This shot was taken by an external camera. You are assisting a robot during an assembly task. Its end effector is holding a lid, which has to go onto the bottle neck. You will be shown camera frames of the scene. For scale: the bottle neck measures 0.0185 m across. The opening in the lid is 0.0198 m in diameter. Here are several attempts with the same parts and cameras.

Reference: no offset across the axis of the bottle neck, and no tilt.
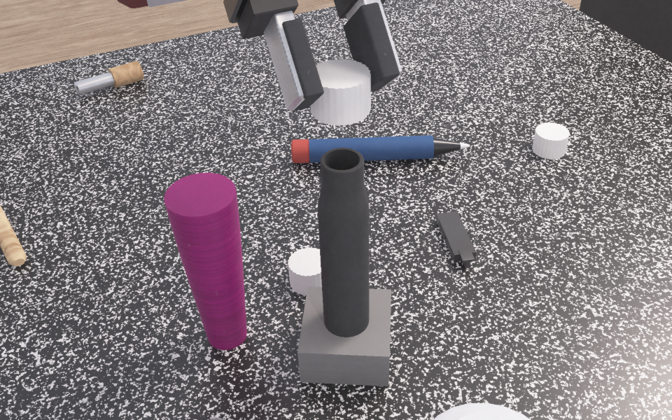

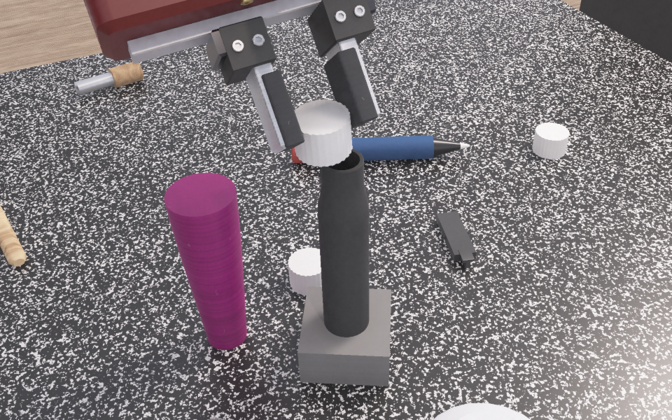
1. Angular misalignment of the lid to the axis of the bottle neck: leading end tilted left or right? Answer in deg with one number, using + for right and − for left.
2.6
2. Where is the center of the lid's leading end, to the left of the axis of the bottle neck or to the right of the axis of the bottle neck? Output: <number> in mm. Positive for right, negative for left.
-7.4
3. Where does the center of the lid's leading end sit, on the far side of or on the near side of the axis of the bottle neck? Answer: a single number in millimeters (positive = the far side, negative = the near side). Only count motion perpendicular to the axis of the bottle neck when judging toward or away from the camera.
-0.6
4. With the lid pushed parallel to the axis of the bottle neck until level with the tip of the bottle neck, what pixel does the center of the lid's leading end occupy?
(324, 161)

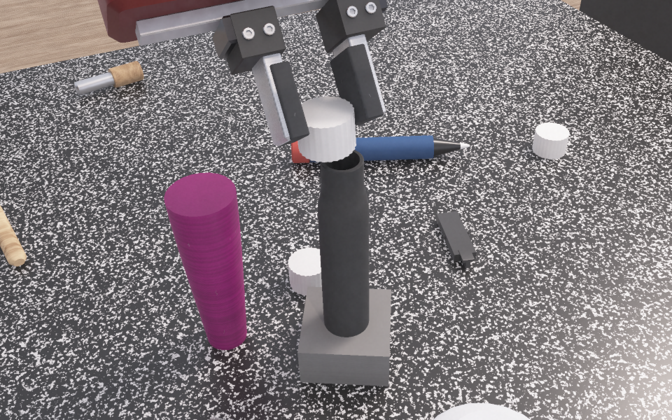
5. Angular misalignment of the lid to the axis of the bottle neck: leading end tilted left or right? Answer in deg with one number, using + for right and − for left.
2.1
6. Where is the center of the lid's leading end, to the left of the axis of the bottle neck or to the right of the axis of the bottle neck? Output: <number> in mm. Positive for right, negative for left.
-5.9
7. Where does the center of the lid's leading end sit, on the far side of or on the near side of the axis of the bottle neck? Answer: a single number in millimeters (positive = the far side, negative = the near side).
-1.9
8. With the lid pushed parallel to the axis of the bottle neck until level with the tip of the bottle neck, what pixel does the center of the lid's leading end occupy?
(328, 162)

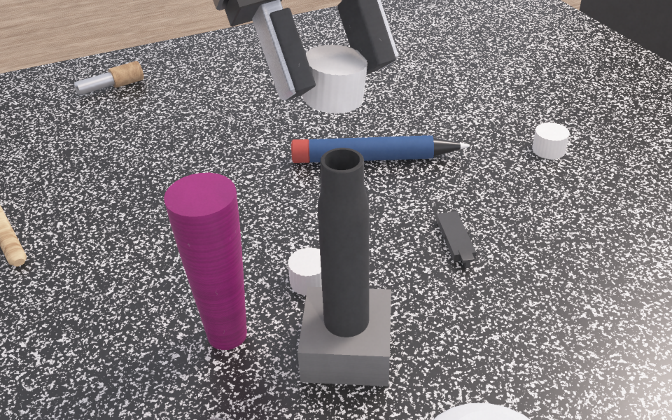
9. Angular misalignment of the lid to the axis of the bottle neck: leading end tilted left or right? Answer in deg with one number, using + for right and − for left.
-6.2
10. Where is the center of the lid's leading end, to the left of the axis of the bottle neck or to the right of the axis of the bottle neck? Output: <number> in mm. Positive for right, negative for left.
-3.0
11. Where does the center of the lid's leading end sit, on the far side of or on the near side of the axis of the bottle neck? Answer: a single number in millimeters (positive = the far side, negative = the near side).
-3.7
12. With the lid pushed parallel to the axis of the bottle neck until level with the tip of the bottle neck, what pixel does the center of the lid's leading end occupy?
(335, 164)

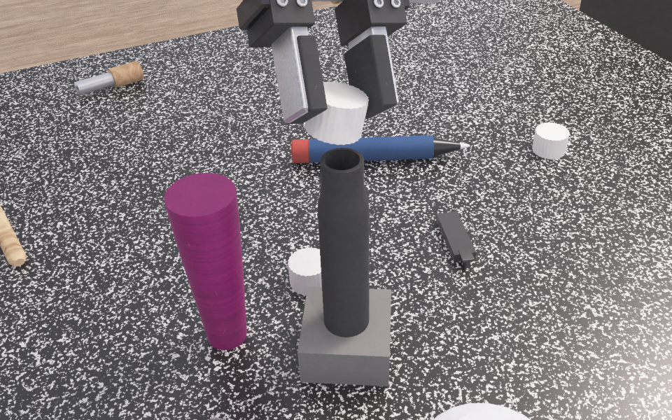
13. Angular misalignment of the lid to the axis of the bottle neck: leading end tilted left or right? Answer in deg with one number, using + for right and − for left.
-11.6
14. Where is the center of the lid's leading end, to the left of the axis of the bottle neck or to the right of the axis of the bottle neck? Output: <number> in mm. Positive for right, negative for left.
-3.4
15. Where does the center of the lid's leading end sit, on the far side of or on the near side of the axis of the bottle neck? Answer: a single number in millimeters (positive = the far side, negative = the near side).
2.8
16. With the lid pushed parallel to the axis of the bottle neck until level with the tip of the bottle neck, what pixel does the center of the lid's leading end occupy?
(333, 156)

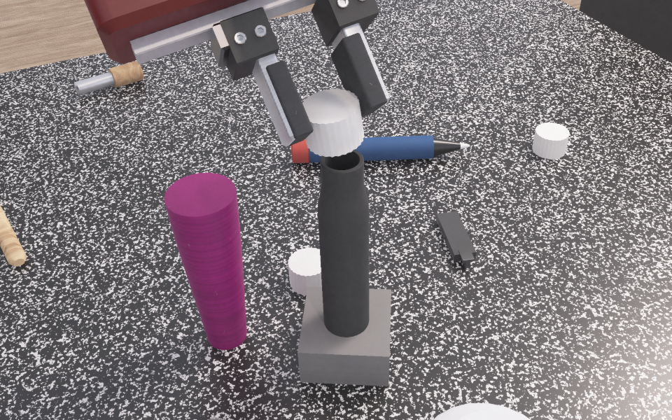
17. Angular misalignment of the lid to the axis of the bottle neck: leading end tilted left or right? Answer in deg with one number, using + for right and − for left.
7.1
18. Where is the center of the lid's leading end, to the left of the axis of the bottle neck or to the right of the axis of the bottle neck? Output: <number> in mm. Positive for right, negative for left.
-2.5
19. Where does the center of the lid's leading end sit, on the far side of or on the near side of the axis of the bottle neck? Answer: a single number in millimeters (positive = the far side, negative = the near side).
-2.3
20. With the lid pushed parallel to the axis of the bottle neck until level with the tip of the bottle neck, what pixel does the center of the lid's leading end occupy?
(336, 162)

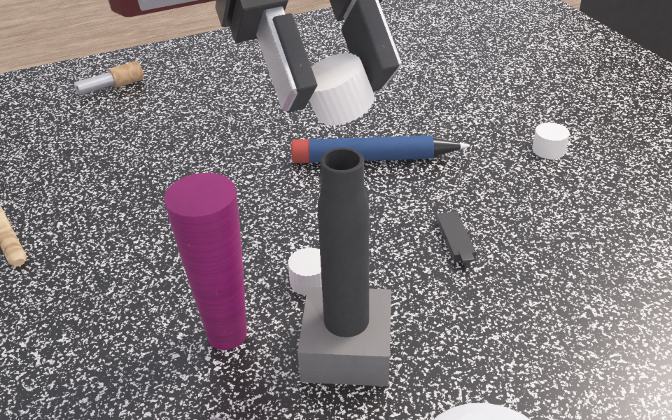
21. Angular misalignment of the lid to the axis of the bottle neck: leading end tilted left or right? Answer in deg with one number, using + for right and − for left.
18.7
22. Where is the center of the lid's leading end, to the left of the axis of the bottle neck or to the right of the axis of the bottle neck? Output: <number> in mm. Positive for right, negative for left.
1.9
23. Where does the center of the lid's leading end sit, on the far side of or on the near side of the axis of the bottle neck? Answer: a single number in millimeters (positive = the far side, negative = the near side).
-5.4
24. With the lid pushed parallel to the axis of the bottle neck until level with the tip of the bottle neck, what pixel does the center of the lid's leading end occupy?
(346, 167)

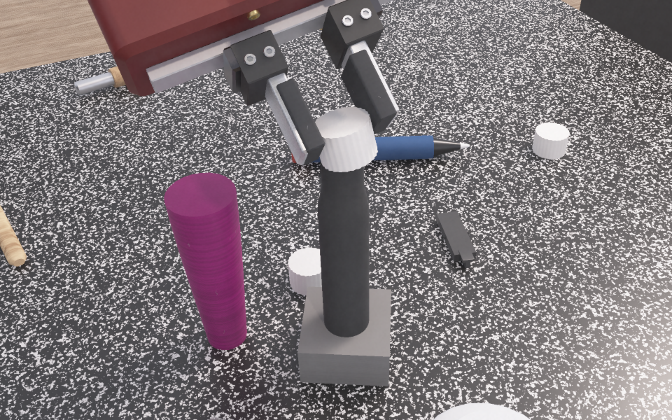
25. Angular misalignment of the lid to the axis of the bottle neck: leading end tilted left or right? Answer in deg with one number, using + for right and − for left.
11.5
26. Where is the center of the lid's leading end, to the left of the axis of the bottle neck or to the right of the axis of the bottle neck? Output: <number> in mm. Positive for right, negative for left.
3.1
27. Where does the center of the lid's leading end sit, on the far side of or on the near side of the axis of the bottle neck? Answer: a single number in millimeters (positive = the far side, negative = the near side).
-3.5
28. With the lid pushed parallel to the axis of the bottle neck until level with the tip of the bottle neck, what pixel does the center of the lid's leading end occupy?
(349, 164)
